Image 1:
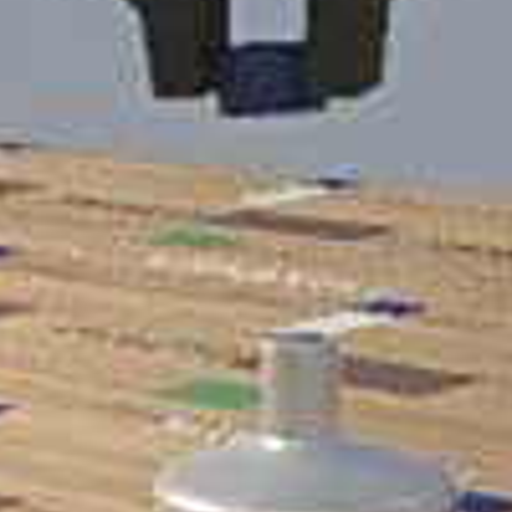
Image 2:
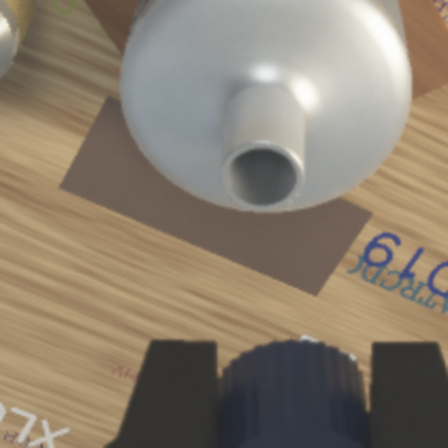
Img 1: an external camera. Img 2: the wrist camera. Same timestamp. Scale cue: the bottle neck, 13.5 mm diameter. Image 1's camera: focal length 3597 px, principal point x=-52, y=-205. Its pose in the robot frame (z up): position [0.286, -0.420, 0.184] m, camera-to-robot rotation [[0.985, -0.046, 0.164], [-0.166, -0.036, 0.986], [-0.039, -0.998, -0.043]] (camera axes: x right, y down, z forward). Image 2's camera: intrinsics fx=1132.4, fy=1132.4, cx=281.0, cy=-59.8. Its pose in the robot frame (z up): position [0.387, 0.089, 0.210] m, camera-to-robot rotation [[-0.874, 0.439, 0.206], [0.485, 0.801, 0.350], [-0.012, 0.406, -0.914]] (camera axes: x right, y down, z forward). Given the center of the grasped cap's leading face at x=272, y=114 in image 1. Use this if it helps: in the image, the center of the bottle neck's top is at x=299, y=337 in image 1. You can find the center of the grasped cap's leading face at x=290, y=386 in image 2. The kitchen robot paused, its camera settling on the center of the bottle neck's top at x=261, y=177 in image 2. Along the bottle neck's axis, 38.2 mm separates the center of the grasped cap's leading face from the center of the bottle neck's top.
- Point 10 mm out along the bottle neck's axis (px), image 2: x=259, y=216

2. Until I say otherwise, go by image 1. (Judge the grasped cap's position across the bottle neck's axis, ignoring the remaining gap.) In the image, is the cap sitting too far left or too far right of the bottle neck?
Left

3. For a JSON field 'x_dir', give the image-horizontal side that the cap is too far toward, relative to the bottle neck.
left
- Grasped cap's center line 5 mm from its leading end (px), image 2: x=292, y=421
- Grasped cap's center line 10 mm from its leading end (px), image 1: x=269, y=56
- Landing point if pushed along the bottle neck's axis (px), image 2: x=291, y=204

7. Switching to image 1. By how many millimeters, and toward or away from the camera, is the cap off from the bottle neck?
6.2 mm away from the camera.
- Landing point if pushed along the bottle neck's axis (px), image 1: x=280, y=331
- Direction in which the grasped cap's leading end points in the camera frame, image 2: [-0.05, -0.55, 0.84]

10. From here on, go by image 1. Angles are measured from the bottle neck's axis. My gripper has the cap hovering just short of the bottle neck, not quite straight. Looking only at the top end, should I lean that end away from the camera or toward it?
Toward the camera.

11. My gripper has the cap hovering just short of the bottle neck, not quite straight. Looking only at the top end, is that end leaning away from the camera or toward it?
Away from the camera.
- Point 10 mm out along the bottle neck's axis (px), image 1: x=297, y=280
